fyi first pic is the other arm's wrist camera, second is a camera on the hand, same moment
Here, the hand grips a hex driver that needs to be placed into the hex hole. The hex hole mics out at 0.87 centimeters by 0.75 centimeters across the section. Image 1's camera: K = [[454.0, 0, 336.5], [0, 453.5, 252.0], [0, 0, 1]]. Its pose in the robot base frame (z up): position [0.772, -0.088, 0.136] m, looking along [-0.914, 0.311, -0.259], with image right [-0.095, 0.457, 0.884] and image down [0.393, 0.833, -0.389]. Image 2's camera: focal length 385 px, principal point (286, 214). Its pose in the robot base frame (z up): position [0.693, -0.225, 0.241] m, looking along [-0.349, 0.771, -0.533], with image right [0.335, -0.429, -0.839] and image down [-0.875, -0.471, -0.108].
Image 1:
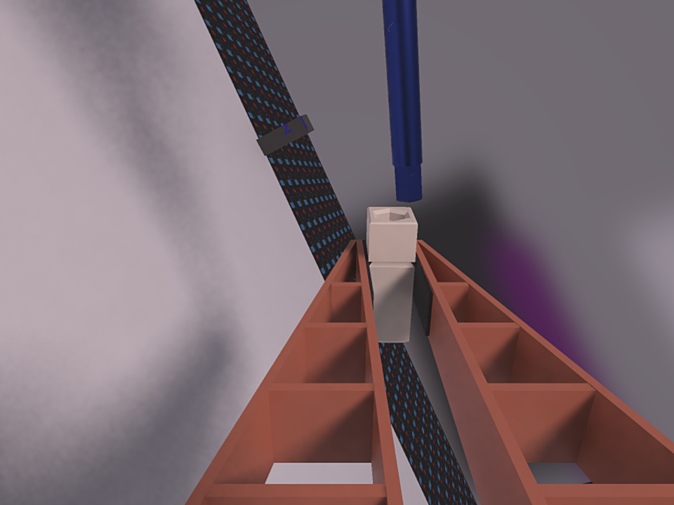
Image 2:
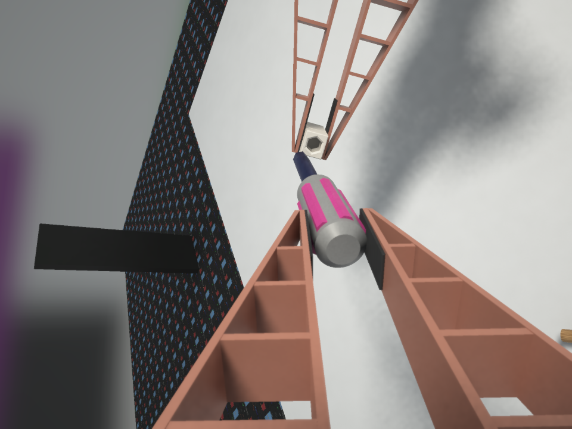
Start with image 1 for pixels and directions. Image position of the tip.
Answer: (409, 199)
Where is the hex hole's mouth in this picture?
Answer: (391, 214)
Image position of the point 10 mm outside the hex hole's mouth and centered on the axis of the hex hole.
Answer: (393, 176)
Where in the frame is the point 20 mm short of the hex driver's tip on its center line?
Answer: (405, 125)
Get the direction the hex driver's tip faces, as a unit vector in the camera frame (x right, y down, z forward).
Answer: [0.11, 0.92, 0.38]
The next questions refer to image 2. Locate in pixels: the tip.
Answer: (300, 157)
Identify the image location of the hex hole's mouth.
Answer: (314, 145)
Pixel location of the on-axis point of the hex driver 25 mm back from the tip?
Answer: (306, 172)
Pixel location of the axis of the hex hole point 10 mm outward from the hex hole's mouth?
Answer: (315, 149)
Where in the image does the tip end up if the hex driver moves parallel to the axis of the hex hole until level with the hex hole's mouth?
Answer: (300, 157)
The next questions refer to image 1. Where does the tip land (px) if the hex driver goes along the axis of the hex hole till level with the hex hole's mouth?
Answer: (408, 204)
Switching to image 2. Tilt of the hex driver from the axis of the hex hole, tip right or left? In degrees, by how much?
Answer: 5.7 degrees left
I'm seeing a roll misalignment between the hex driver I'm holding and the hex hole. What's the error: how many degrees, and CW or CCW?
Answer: 6.0° CW
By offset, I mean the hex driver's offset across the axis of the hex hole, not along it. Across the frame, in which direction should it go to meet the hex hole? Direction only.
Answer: right
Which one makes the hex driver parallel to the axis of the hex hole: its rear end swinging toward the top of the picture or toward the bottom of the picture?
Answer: up
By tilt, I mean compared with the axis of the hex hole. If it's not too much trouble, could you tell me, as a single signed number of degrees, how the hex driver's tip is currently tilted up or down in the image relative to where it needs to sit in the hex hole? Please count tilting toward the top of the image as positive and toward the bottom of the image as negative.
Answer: +2.6°
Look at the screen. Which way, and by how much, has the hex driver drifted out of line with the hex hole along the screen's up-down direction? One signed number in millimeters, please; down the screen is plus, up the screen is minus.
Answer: +6.6 mm
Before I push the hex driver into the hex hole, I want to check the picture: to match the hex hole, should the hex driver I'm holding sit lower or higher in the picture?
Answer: higher
